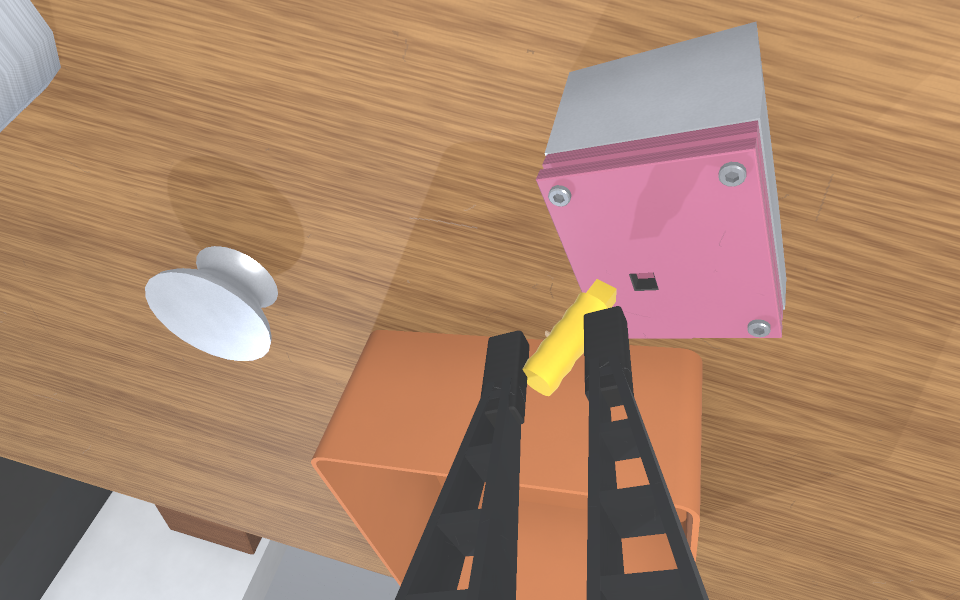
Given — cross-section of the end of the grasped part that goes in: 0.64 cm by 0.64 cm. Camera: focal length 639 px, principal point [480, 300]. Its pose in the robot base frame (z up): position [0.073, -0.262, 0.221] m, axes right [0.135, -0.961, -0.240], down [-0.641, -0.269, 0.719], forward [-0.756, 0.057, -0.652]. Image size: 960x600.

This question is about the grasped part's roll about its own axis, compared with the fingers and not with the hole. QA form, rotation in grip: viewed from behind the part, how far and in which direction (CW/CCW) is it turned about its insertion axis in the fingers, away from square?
22° CW
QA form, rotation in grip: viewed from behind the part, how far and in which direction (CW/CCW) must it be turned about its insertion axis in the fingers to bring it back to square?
22° CCW
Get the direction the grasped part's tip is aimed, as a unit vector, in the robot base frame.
[0.25, -0.37, -0.89]
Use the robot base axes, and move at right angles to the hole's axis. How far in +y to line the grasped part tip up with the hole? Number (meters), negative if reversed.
-0.0100
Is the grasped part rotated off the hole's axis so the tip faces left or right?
Right
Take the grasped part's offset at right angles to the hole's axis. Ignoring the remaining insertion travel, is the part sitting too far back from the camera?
No.
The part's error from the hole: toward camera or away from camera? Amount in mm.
Toward camera, 4.3 mm.
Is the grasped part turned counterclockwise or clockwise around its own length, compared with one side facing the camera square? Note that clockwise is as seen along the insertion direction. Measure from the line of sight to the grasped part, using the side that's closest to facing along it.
Counterclockwise
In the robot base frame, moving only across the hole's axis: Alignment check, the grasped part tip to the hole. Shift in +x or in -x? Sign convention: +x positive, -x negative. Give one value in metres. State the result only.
-0.0030
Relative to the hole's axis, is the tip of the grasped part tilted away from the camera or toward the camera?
Toward
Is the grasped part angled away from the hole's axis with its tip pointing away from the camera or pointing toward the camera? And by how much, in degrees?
Toward, 10°
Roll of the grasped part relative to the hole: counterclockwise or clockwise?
Clockwise
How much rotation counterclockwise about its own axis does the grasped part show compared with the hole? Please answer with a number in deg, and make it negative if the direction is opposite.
-20
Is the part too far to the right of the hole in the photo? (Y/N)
N
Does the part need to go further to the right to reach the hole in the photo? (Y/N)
Y
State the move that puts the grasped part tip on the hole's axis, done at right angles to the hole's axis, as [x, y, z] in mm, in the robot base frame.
[-3.0, -10.0, 0.6]
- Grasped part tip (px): [606, 289]
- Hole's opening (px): [643, 281]
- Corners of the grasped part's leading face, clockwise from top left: [597, 278], [617, 288], [616, 301], [596, 291]
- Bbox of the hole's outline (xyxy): [630, 273, 657, 290]
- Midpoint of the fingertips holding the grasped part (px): [555, 330]
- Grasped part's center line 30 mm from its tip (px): [546, 369]
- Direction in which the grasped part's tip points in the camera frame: [0.61, -0.70, 0.37]
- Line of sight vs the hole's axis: 46°
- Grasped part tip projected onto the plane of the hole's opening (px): [613, 264]
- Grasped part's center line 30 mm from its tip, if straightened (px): [582, 375]
